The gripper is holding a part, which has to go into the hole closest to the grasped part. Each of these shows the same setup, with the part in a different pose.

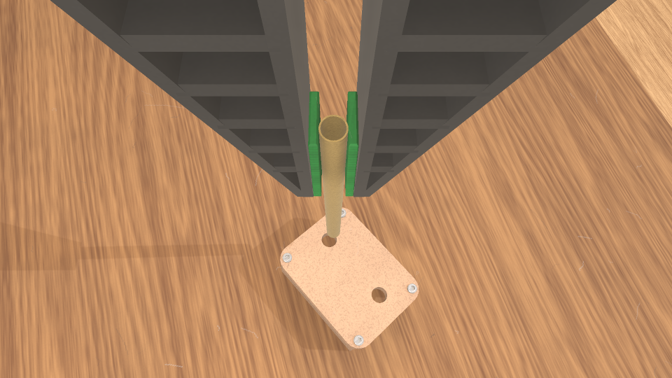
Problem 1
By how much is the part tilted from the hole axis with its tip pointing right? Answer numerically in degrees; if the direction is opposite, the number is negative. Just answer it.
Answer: 3
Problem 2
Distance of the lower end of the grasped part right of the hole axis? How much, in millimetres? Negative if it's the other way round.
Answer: 1.1
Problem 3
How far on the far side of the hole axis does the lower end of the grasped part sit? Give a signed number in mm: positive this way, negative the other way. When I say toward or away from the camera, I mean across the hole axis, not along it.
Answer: -3.5
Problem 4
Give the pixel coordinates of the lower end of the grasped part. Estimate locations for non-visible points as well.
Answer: (333, 231)
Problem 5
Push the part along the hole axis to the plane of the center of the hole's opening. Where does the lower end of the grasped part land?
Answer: (329, 245)

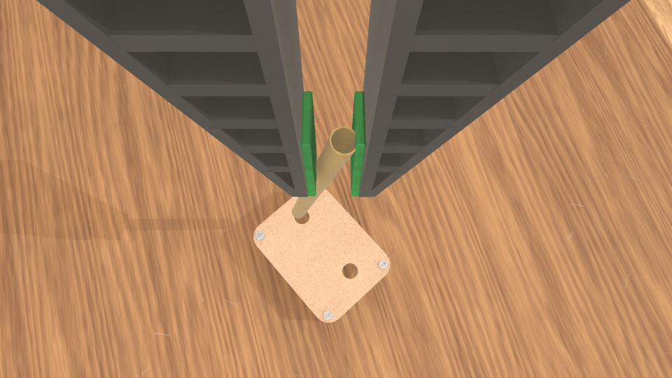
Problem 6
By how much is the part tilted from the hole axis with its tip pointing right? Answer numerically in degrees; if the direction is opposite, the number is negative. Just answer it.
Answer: -9
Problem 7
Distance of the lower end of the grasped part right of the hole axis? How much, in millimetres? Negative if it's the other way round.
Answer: 0.1
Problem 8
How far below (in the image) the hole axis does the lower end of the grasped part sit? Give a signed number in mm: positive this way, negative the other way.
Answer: 3.5
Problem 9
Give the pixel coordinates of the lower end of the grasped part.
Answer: (298, 211)
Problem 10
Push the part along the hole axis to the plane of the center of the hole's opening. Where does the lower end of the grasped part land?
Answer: (302, 222)

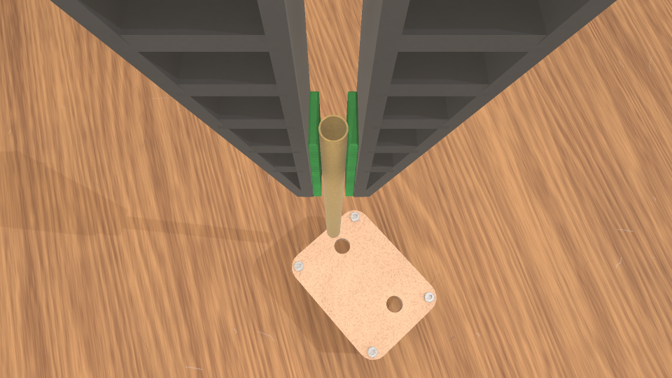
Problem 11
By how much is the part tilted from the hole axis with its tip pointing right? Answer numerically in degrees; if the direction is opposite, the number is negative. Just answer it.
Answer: 0
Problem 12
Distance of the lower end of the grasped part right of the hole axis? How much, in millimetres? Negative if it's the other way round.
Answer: -5.0
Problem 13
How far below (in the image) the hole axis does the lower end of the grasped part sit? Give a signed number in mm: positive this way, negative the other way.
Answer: -5.2
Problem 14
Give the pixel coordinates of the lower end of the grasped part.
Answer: (333, 231)
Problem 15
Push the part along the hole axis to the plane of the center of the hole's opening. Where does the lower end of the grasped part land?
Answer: (333, 237)

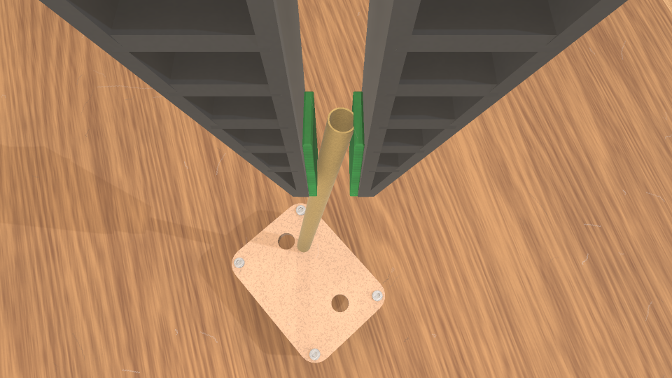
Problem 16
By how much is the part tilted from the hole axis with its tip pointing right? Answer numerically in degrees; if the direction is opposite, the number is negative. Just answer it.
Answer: -8
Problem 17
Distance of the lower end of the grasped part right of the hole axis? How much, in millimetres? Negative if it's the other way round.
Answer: 9.6
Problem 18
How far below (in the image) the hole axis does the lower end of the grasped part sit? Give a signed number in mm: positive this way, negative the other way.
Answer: 2.9
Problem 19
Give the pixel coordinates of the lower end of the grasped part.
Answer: (303, 245)
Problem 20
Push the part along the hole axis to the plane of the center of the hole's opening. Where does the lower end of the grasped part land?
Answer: (304, 246)

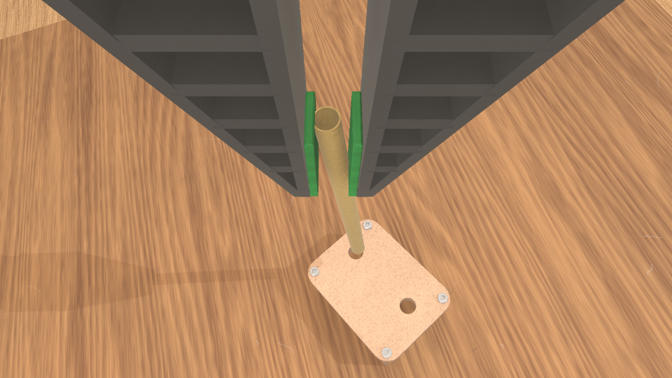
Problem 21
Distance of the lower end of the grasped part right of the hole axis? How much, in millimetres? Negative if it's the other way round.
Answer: 1.7
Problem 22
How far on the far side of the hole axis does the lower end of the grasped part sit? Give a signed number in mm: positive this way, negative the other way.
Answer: -8.7
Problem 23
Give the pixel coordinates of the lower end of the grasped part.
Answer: (357, 247)
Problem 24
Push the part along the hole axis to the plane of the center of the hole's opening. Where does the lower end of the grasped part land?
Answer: (361, 265)

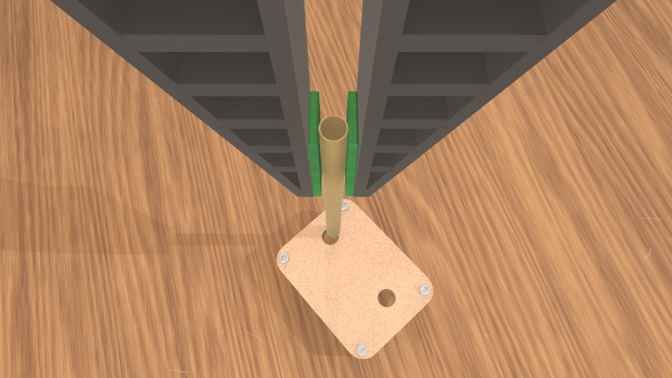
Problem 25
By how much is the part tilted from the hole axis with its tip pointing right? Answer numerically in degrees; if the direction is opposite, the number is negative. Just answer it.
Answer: -3
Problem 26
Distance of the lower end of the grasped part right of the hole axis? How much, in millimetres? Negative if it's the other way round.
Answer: 2.5
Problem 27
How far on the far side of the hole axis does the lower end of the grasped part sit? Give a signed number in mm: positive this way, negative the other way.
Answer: 2.0
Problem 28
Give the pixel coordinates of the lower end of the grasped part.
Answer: (333, 231)
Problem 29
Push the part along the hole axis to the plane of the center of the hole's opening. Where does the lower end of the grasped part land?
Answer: (333, 231)

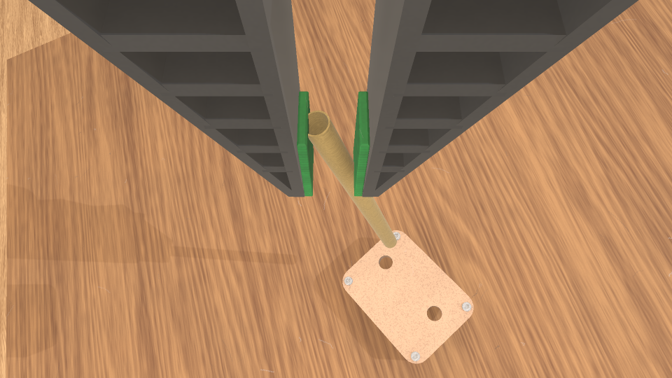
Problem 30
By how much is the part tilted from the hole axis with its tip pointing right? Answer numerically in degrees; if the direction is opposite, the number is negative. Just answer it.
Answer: 3
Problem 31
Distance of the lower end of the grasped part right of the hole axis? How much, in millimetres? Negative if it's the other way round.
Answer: 7.9
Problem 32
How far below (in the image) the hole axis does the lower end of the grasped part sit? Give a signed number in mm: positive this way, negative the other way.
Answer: -0.7
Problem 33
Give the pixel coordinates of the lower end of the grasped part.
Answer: (390, 241)
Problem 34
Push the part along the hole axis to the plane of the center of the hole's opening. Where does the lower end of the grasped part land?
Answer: (397, 260)

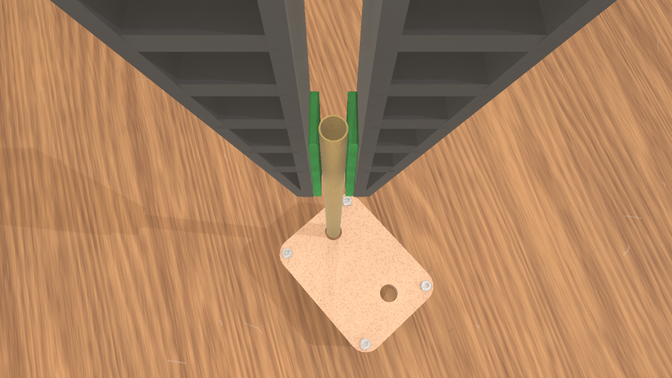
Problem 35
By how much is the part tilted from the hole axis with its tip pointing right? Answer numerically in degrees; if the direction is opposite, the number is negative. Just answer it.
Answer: 0
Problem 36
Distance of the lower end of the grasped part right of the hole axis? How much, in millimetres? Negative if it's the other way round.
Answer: 0.0
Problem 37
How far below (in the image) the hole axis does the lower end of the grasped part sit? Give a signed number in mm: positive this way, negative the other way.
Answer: 0.0
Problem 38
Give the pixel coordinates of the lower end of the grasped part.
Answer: (333, 231)
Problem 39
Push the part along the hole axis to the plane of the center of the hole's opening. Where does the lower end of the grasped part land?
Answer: (333, 231)
